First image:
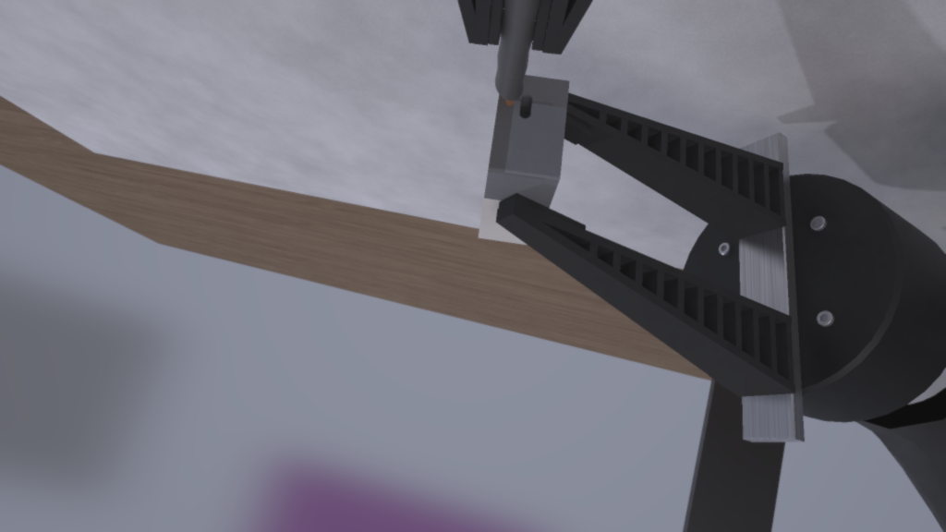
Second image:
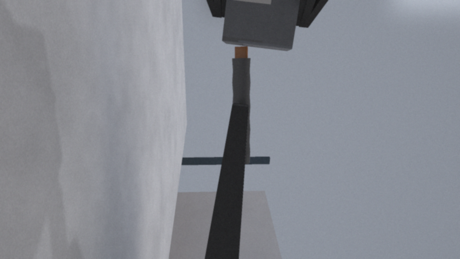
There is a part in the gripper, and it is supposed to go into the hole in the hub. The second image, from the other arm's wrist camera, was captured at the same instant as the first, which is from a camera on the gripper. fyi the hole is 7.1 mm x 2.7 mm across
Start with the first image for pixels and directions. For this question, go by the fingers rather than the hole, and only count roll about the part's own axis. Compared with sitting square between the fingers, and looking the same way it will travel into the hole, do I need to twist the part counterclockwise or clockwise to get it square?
clockwise
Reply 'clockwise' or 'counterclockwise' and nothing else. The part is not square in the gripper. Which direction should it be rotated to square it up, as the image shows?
clockwise
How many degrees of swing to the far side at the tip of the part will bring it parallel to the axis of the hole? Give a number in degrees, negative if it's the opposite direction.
-8
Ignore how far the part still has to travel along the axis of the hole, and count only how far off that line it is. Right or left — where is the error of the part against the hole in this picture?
Left
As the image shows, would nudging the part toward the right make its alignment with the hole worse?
No
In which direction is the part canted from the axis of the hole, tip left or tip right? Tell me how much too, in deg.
0°
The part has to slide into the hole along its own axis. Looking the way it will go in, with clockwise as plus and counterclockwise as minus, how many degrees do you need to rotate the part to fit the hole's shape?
+22°
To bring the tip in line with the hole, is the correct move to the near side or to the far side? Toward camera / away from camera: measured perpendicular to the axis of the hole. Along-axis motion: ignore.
near side
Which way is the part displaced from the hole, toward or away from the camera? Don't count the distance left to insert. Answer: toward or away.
away
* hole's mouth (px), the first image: (525, 106)
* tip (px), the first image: (507, 94)
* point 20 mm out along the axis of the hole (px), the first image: (537, 52)
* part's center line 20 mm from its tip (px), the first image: (514, 49)
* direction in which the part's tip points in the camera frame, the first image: [-0.01, 0.24, 0.97]
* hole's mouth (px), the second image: (245, 45)
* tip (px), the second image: (241, 46)
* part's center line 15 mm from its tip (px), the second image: (241, 80)
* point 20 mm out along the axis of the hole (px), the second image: (239, 91)
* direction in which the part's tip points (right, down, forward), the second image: [-0.01, -0.98, -0.21]
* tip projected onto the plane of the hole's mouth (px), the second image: (241, 45)
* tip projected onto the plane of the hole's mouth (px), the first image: (507, 95)
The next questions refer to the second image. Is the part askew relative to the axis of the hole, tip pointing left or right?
left
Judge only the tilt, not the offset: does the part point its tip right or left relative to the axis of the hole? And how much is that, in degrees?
left, 8°
